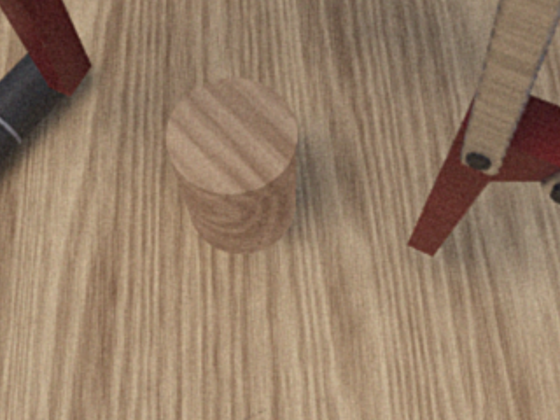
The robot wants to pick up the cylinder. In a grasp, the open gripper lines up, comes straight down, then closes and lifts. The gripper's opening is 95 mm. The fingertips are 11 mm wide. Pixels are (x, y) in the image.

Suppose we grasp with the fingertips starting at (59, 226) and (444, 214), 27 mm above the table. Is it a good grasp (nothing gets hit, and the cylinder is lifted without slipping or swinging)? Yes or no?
No
